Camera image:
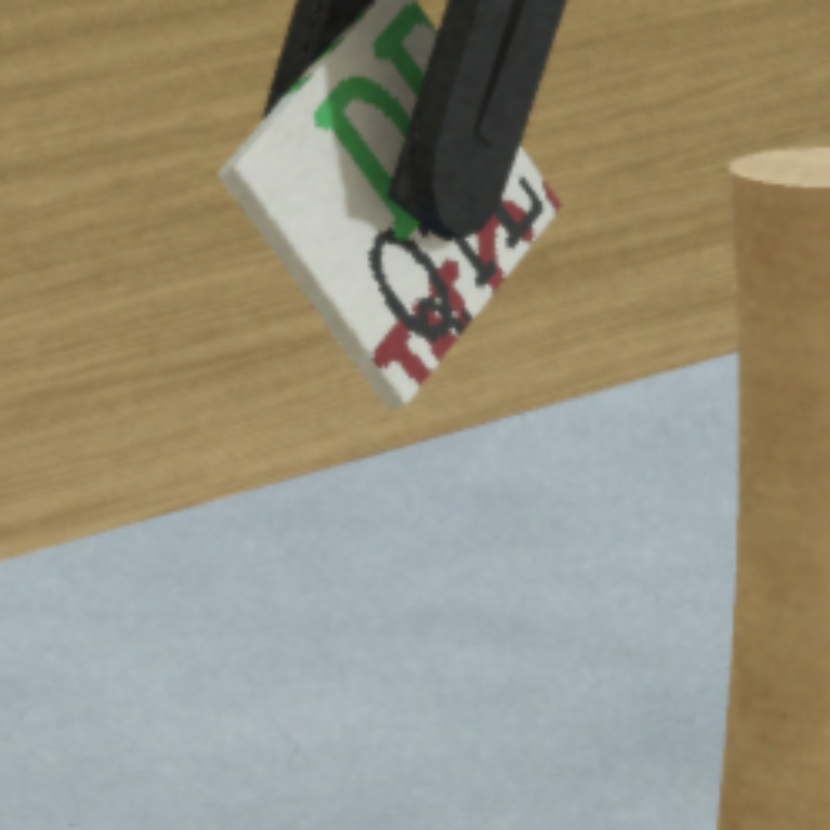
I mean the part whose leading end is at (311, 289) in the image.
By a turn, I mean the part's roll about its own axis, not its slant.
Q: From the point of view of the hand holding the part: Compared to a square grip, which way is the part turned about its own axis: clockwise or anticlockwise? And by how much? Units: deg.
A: clockwise, 32°
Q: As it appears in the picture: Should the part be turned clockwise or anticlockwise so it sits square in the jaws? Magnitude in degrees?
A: clockwise, 32°
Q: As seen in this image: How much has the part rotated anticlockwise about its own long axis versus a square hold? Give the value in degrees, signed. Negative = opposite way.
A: 32
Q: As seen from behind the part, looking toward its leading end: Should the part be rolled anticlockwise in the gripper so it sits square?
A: yes
